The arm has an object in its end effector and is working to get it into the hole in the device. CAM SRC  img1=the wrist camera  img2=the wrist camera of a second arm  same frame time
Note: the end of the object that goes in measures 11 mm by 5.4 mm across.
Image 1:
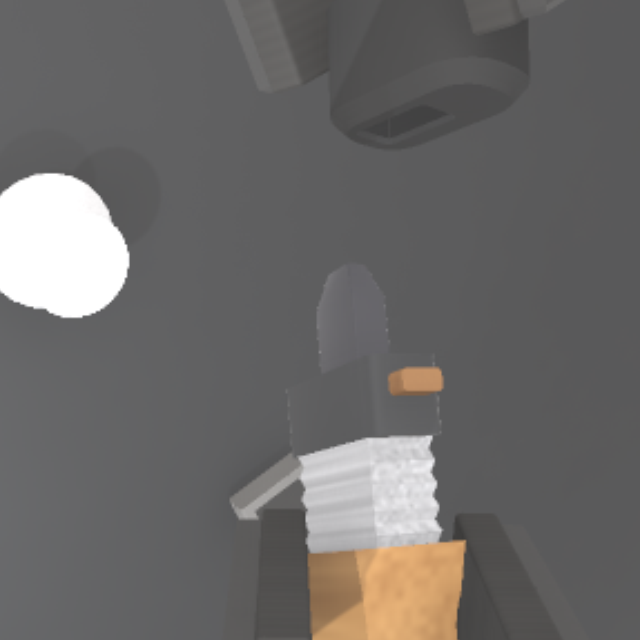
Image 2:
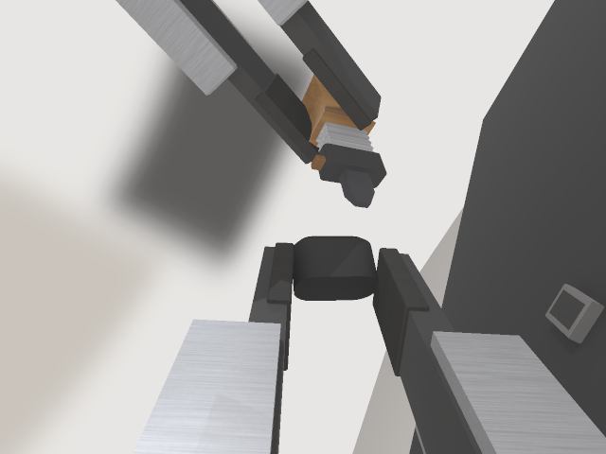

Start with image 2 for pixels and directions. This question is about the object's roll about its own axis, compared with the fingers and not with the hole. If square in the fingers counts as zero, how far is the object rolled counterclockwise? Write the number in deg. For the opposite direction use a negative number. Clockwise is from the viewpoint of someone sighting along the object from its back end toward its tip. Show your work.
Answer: Across its tip, its midline runs from (356,204) to (369,205)
Square in the fingers, that would run from (358,202) to (367,207)
So it's rolled about 25° clockwise
=> -25
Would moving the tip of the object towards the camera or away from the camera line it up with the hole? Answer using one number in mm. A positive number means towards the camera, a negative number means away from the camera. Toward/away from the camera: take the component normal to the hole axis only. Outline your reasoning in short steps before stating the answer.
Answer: Image 2: tip at (362,204), hole at (339,245)
Image 1: tip at (346,269), hole at (405,125)
Let g be the gap along the axis, d the offset away from image 2's camera, and s the offset to the right in image 2
s ≈ 11.1 mm
In image 2 it looks 13.8 mm out along the axis: 0.85 g - 0.53 d + 0.02 s = 13.8
In image 1 it looks 19.0 mm out along the axis: 0.93 g + 0.33 d + 0.14 s = 19.0
Solving: g = 17.7 mm, d = 2.8 mm
=> 2.8
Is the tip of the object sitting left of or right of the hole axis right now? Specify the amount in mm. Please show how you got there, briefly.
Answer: Tip at (362,204), hole at (339,245)
Gap along the axis ≈ 17.7 mm
Pushed straight in, it lands at (371,243)
Its miss has a component of 31.4 px right
Scale that way ≈ 2.83 px/mm
Offset = 31.4 / 2.83 = 11.1 mm
=> 11.1 mm right
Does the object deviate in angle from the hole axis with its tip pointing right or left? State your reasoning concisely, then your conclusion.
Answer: Tip at (362,204)
50 mm back along its center line: (336,119)
If it were straight, that would be at (344,118)
The difference has a component of 7.9 px left
At about 2.24 px/mm, that's 7.9 / 2.24 = 3.5 mm
Its back end leans asin(3.5 / 50) = 4° that way, so its tip points right
=> Right
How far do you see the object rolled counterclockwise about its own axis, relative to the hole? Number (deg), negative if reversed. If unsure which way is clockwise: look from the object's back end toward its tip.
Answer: 15
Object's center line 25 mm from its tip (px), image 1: (361,441)
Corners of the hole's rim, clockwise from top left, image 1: (359,133), (422,106), (452,117), (389,143)
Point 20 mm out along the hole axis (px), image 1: (409,271)
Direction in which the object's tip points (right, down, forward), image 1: [-0.09, -0.99, 0.07]
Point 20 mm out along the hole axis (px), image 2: (332,201)
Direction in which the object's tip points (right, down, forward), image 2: [0.15, 0.80, -0.58]
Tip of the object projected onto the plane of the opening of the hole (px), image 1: (342,148)
